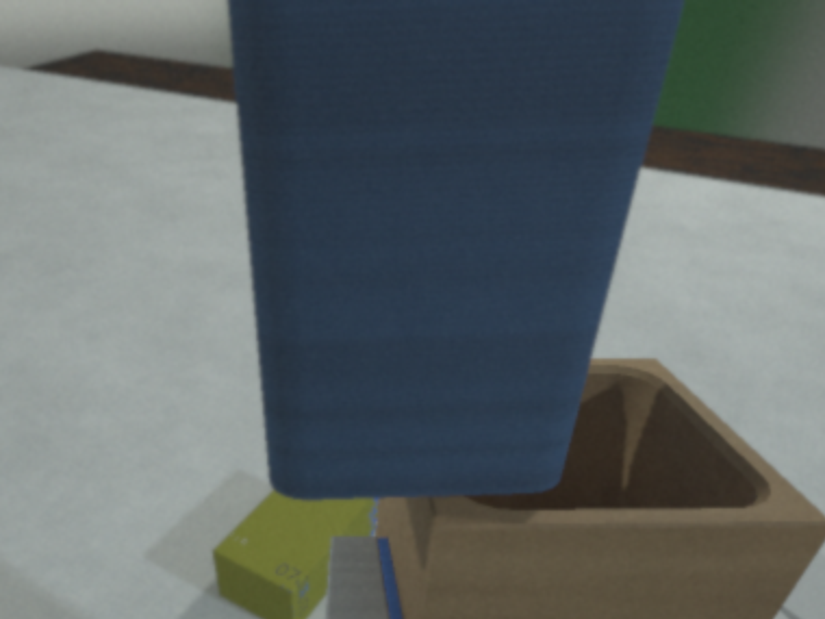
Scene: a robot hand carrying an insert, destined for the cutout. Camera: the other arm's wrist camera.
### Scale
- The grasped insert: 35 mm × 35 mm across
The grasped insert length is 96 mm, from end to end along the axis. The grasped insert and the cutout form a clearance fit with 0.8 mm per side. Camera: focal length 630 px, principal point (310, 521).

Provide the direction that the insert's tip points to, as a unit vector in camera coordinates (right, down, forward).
[0.03, 0.78, 0.62]

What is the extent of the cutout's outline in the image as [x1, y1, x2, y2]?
[416, 367, 782, 505]

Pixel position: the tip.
(400, 421)

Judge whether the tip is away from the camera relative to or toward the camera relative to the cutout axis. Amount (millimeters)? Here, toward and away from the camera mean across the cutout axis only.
Toward, 7 mm

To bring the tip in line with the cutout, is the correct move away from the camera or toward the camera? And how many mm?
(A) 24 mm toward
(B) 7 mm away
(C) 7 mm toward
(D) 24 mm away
B

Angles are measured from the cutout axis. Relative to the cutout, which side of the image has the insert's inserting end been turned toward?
Right

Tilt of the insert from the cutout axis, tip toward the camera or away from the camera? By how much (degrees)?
Away, 0.7 degrees

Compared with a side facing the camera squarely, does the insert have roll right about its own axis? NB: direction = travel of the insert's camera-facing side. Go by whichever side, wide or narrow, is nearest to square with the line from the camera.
Yes

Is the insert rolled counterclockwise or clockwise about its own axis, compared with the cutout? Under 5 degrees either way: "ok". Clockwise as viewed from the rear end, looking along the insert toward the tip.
ok

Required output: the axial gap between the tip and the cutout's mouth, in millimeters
1 mm

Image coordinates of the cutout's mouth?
(569, 424)

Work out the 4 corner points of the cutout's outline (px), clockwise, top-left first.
(416, 368), (644, 367), (782, 502), (464, 505)

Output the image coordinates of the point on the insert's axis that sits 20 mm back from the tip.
(410, 270)

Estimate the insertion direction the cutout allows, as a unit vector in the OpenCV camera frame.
[0.00, 0.79, 0.62]

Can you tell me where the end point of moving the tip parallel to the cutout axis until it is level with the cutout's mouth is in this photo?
(399, 425)
